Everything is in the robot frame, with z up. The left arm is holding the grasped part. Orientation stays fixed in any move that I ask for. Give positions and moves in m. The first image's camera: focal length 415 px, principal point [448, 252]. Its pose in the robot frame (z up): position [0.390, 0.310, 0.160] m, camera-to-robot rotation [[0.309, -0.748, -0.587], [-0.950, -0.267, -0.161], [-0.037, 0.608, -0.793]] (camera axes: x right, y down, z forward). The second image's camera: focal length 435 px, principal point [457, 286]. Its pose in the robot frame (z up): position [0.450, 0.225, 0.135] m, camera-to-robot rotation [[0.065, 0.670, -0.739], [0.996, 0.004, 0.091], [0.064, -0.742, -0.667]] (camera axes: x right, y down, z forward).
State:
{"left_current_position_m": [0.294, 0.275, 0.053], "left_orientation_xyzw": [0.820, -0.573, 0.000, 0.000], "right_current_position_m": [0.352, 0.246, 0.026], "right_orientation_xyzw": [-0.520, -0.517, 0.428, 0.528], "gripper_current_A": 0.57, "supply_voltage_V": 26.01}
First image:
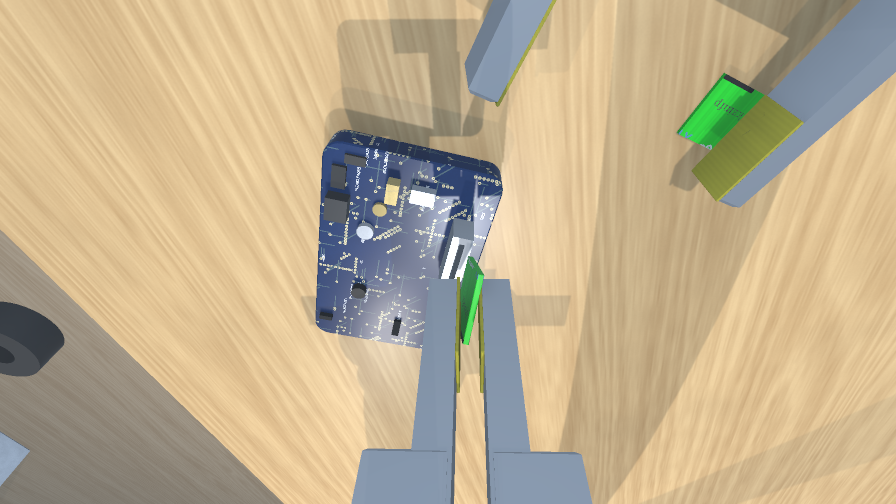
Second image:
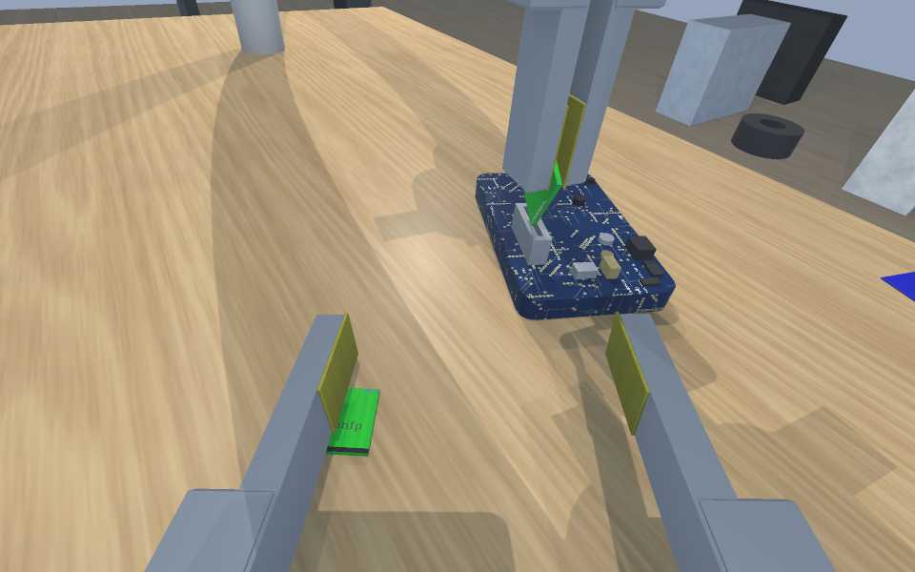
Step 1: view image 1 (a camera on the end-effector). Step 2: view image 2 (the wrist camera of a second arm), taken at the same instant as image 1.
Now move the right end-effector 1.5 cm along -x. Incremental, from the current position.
[-0.015, 0.000, 0.000]
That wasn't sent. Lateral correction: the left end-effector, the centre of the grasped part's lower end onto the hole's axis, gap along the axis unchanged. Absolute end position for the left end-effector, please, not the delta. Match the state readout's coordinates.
[0.294, 0.279, 0.053]
